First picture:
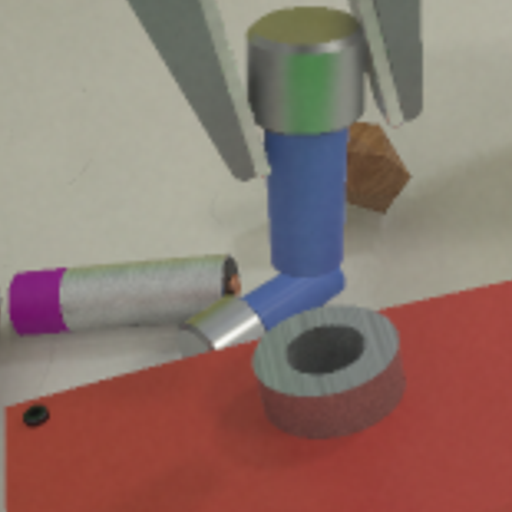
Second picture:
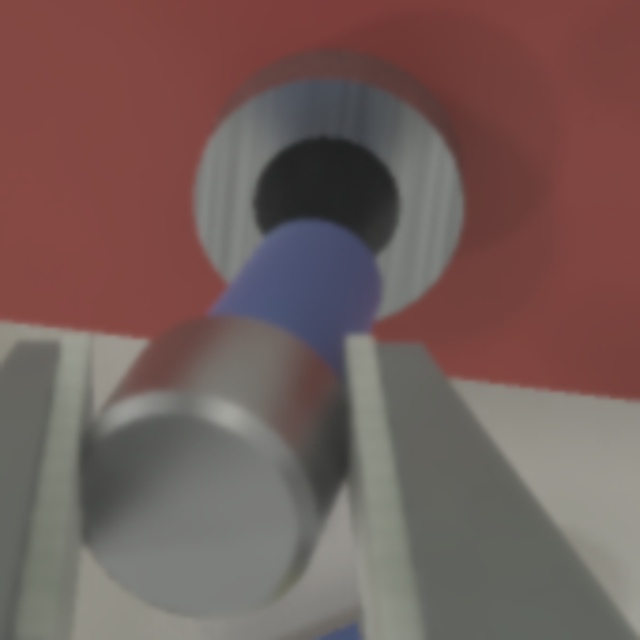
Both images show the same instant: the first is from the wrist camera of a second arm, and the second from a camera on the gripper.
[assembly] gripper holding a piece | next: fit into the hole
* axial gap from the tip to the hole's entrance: 16 mm
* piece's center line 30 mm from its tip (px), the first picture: (306, 67)
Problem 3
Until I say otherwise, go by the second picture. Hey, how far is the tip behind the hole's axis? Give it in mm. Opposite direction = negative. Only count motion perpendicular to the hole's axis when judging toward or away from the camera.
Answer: 0
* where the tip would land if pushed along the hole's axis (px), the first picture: (324, 349)
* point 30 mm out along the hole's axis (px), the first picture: (292, 178)
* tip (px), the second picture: (315, 283)
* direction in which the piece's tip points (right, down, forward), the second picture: [0.34, -0.35, 0.87]
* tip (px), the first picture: (307, 259)
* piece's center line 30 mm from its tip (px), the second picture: (212, 468)
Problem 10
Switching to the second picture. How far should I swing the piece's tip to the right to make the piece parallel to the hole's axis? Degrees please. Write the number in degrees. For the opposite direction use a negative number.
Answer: -9
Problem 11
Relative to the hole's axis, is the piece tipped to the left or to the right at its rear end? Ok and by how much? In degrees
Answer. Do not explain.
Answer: left, 9°
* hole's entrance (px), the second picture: (326, 205)
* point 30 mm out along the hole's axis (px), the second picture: (300, 360)
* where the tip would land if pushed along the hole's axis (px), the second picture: (327, 205)
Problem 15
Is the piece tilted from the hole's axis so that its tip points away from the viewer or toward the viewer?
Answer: toward
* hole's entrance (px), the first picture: (325, 349)
